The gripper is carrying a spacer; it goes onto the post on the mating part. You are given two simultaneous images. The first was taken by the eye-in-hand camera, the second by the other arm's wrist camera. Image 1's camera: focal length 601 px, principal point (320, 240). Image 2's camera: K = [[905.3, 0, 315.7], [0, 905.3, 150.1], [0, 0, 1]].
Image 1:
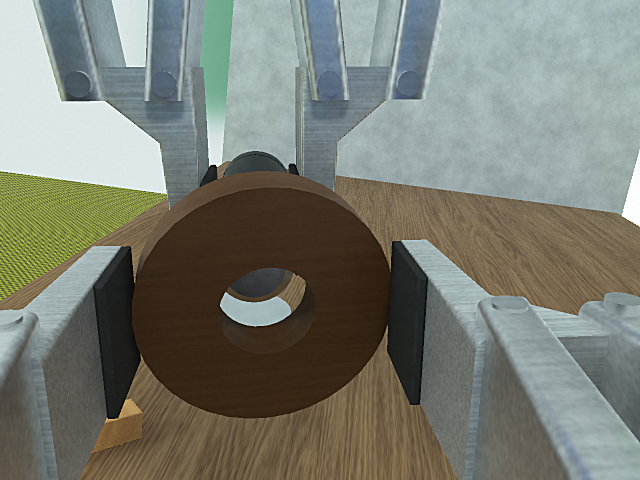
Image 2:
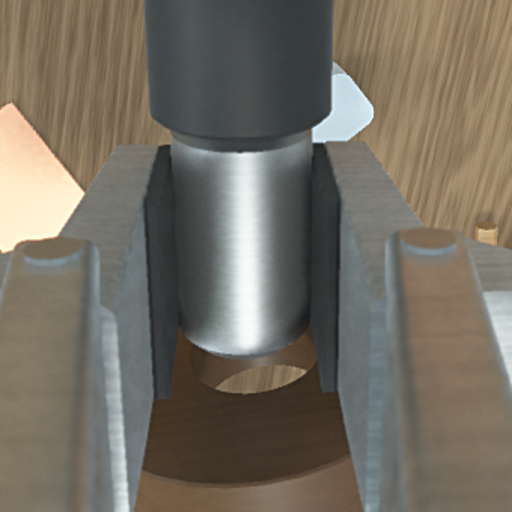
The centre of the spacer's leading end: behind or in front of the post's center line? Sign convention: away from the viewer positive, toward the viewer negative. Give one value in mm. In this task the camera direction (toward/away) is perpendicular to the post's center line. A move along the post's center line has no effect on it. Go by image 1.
2.3
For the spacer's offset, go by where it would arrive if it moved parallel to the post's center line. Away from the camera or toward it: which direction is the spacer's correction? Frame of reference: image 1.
Toward the camera.
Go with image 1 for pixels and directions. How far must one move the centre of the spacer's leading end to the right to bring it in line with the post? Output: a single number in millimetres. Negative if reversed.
-1.5
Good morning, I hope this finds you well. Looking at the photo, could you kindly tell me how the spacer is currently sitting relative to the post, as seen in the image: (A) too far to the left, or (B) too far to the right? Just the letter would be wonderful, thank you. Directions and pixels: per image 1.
B
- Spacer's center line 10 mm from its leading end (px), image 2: (265, 407)
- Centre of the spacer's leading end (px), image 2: (256, 347)
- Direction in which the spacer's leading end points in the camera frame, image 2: [-0.10, -0.90, -0.43]
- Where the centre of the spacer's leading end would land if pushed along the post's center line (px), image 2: (255, 321)
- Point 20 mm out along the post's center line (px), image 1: (252, 311)
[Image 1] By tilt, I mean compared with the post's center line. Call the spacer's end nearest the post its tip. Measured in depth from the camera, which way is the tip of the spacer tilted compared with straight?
Toward the camera
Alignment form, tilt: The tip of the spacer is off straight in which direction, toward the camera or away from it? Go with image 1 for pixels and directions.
The tip is off straight by 4° toward the camera.
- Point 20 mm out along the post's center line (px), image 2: (247, 460)
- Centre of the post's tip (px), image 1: (253, 268)
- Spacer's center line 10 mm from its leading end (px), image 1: (268, 312)
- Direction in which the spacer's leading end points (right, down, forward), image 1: [-0.21, -0.38, 0.90]
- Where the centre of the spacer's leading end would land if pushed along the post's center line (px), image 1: (261, 279)
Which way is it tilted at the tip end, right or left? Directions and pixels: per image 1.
left
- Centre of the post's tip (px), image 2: (245, 331)
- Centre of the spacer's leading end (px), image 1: (261, 287)
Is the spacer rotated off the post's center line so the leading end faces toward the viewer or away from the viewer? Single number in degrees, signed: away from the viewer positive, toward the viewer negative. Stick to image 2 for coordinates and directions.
-5
